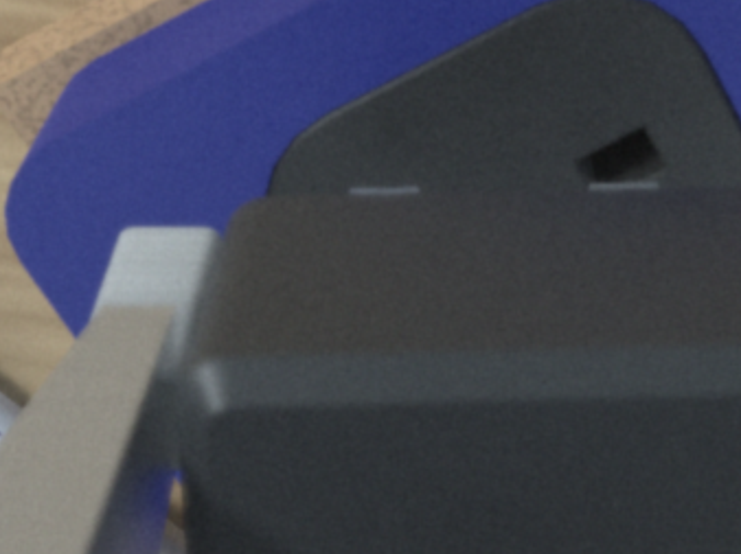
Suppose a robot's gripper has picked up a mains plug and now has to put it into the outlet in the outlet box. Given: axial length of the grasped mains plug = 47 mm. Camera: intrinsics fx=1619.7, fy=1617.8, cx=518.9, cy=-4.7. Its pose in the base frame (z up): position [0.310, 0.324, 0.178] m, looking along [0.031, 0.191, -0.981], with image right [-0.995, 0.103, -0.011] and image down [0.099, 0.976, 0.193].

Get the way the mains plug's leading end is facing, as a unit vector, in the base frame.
[0.05, -0.11, -0.99]

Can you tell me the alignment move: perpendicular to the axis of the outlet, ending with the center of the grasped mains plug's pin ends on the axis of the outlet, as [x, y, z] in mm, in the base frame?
[-1.5, 4.6, -0.7]

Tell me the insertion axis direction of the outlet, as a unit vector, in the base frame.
[0.05, -0.13, -0.99]

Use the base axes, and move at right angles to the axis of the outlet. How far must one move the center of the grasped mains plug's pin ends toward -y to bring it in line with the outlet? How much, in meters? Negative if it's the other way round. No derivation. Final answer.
-0.0046

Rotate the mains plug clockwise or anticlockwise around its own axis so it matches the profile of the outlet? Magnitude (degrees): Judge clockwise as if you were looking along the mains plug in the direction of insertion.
Anticlockwise, 28 degrees

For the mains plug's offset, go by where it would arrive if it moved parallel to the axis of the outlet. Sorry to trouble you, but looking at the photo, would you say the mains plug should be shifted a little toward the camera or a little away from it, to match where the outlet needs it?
away

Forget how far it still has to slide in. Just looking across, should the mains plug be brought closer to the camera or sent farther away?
farther away

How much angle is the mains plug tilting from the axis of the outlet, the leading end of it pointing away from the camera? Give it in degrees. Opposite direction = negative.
1

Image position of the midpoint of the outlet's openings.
(522, 215)

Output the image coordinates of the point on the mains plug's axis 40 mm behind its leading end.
(526, 446)

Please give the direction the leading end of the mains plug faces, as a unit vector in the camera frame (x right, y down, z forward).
[-0.05, -0.30, 0.95]

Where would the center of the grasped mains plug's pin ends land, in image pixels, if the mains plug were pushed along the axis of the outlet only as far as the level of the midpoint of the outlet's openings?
(501, 174)

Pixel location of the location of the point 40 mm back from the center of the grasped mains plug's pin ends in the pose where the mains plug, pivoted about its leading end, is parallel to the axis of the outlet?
(532, 455)
